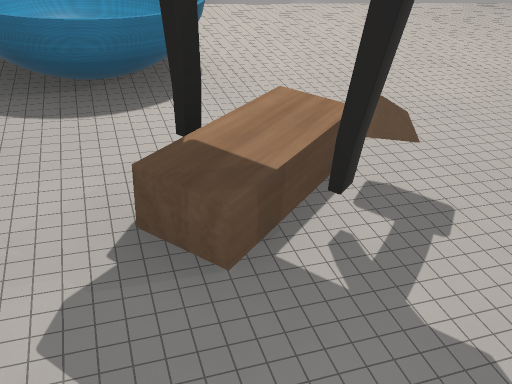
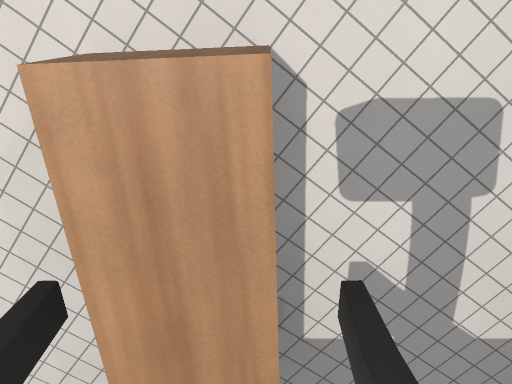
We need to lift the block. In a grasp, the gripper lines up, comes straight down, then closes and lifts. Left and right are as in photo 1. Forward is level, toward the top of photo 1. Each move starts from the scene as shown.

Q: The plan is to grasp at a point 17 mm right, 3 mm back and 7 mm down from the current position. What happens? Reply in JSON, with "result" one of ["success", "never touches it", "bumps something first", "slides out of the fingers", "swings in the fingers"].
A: {"result": "bumps something first"}

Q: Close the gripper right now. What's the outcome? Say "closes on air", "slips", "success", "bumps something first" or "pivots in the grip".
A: success

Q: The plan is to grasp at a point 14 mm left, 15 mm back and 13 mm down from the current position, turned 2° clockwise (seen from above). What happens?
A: It's held firmly, and lifts cleanly.

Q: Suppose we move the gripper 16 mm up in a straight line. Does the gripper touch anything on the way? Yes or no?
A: No

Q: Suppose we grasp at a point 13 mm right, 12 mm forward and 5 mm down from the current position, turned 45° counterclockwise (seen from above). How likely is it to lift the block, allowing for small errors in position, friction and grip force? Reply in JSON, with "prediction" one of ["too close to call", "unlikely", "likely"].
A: {"prediction": "unlikely"}

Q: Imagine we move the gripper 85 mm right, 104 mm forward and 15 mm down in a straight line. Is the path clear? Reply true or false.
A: true

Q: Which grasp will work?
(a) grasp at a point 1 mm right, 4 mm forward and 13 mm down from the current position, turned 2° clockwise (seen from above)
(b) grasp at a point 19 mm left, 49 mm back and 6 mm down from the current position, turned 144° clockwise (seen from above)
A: (a)

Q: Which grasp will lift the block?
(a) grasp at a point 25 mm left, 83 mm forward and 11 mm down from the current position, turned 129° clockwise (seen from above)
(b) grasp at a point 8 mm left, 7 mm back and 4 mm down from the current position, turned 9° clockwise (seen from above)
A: (b)

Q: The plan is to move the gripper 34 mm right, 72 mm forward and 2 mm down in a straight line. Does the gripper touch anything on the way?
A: No.

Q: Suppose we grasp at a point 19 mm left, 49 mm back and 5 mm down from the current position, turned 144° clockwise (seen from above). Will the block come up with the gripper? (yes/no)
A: no

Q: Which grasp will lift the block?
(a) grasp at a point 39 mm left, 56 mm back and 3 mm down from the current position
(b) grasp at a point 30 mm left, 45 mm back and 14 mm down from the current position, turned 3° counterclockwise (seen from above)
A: (b)

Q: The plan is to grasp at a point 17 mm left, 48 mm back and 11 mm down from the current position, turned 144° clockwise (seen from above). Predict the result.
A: It slips out as the fingers close.

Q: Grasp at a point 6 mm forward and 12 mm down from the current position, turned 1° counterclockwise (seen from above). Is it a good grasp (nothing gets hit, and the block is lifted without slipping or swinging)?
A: Yes.
